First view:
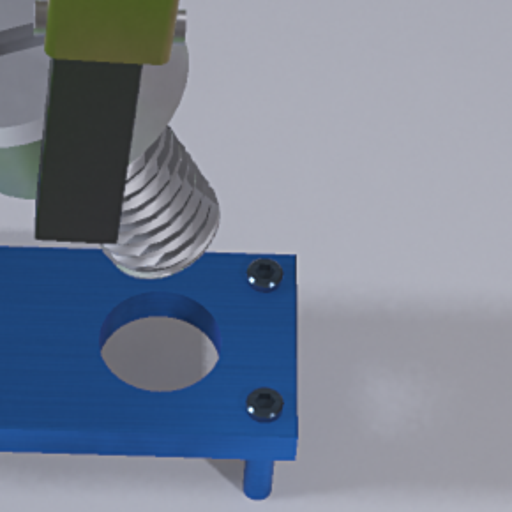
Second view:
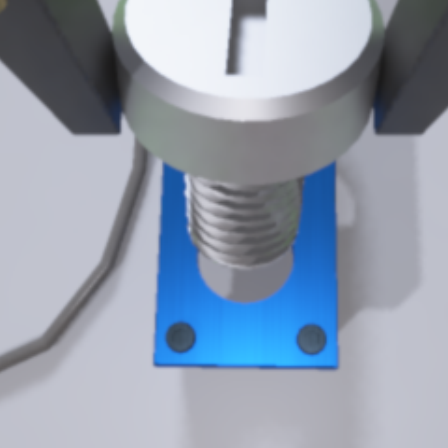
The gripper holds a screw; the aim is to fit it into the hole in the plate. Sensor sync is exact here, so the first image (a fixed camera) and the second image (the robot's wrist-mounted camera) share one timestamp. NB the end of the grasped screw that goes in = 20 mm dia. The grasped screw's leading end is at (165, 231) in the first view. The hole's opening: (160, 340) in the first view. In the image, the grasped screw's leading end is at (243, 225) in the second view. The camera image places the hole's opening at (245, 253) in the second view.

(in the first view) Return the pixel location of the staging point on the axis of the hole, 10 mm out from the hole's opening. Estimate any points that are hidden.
(161, 305)
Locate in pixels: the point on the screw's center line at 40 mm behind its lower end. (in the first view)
(59, 76)
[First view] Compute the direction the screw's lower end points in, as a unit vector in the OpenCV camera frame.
[0.42, 0.56, 0.72]
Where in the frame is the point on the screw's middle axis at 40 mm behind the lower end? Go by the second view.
(247, 62)
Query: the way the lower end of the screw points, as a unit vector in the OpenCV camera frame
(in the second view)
[-0.02, 0.69, 0.73]
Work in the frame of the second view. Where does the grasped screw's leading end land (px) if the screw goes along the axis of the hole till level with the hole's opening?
(245, 254)
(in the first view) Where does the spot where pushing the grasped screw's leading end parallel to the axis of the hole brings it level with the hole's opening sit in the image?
(161, 340)
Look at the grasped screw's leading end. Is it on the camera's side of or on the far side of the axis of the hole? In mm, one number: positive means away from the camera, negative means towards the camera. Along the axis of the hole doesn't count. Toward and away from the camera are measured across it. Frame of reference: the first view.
0.0
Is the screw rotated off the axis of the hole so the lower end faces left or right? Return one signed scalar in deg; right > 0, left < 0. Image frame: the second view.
-1
